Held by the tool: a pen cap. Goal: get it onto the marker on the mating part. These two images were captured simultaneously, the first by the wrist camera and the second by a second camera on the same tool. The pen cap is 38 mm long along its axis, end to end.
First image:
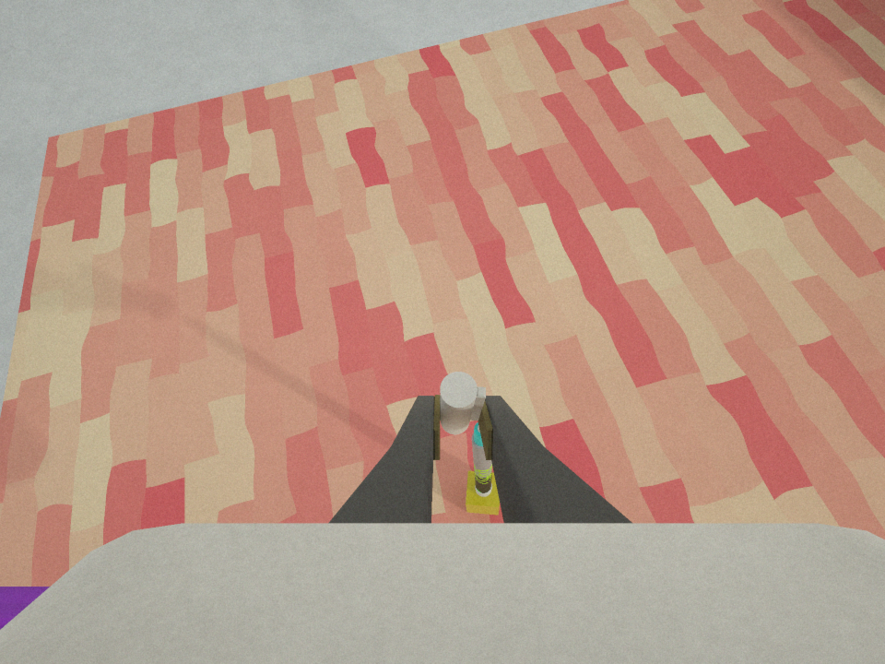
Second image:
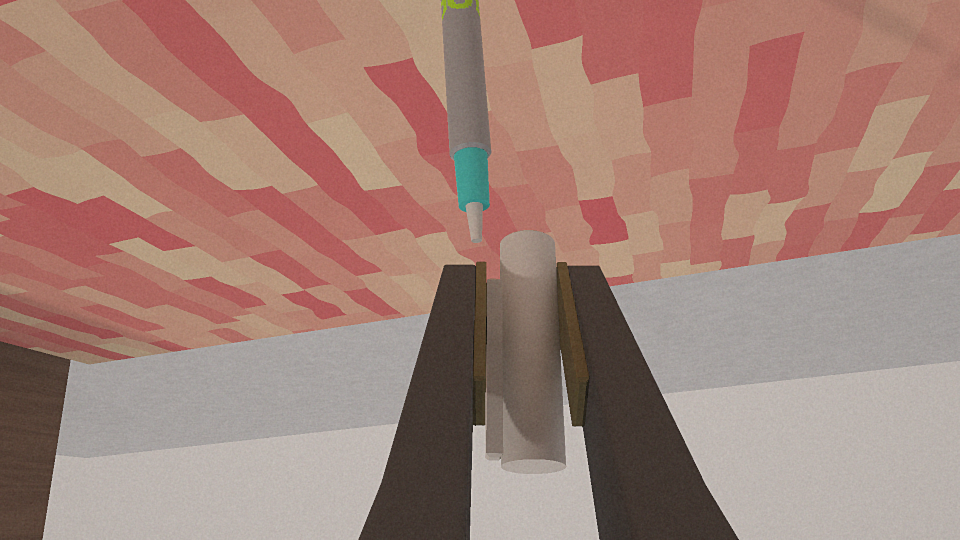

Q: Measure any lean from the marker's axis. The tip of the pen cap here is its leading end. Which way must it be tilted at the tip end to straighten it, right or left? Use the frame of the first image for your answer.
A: right

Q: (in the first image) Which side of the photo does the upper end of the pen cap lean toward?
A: The right.

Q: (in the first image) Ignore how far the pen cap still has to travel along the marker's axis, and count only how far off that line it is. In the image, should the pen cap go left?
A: No

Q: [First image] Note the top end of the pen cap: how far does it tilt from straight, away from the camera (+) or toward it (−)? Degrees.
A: -8°

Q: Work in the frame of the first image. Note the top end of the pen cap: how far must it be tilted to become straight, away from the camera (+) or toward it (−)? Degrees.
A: 8°

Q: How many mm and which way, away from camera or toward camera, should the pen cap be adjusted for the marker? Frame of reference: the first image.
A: 1.2 mm toward the camera.

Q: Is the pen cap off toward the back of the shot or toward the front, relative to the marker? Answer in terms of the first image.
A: Toward the back
